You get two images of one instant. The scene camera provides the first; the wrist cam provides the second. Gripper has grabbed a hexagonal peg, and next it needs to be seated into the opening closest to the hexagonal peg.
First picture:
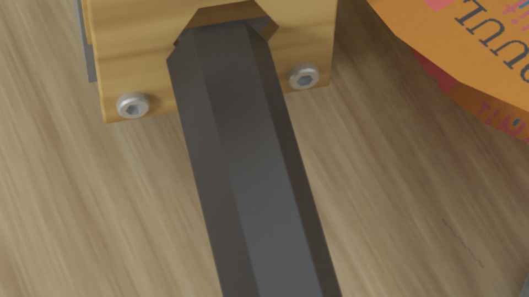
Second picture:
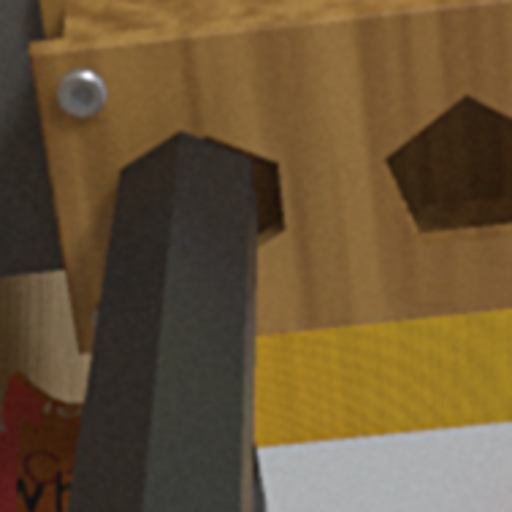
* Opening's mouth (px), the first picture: [226, 35]
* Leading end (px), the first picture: [217, 51]
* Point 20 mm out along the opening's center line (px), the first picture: [252, 126]
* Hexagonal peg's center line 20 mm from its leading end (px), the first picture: [242, 146]
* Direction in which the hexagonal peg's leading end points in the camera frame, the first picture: [-0.23, -0.83, 0.51]
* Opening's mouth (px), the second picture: [215, 204]
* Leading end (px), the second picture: [189, 196]
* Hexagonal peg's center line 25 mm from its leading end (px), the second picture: [179, 310]
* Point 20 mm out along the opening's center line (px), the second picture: [220, 291]
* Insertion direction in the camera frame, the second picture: [-0.01, -0.40, 0.91]
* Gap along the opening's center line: 0.6 mm
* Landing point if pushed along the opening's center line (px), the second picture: [189, 193]
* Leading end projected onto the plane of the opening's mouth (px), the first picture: [216, 48]
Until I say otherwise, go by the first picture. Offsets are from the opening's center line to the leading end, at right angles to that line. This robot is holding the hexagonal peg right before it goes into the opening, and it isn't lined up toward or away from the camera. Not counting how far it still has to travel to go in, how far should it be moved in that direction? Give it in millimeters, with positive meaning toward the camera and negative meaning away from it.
+2.7 mm
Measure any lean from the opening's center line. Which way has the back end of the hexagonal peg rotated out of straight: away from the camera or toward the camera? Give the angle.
Away from the camera, 3°
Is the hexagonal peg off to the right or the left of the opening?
It's off to the left.
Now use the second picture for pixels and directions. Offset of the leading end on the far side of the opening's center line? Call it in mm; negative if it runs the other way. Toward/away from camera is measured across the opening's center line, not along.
-1.6
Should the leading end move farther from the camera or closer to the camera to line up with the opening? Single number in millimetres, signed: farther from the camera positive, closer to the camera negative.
1.6
